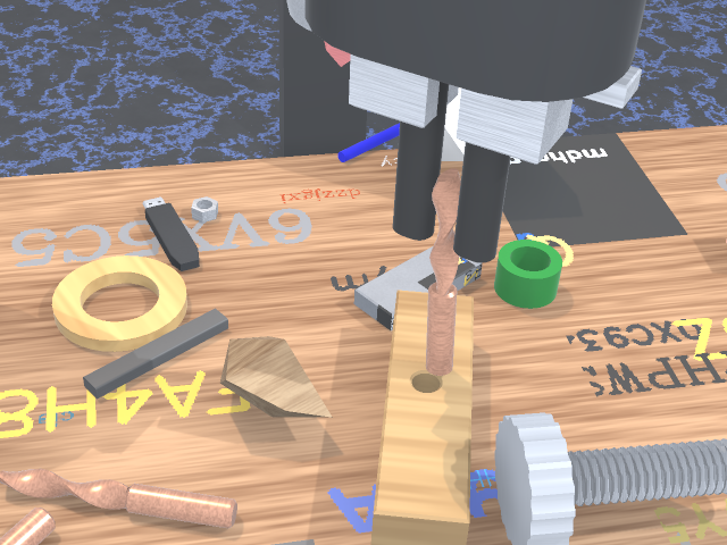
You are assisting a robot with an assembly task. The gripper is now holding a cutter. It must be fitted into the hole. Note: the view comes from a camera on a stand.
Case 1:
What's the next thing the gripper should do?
Swing the cutter's rear end 3.0 degrees right, pivoting on its leading end. Shift the cutter 3.6 mm left and 4.6 mm toward the camera. Then guide it straight in.
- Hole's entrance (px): [426, 381]
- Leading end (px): [439, 368]
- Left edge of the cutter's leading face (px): [428, 367]
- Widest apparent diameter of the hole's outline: 28 px
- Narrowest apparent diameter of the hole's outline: 19 px
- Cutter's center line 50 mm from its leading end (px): [445, 235]
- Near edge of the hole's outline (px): [425, 391]
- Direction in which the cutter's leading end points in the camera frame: [0.01, 0.80, 0.60]
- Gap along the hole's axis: 1.7 mm
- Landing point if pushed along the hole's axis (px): [438, 372]
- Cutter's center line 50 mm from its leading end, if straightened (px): [454, 239]
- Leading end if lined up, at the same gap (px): [426, 377]
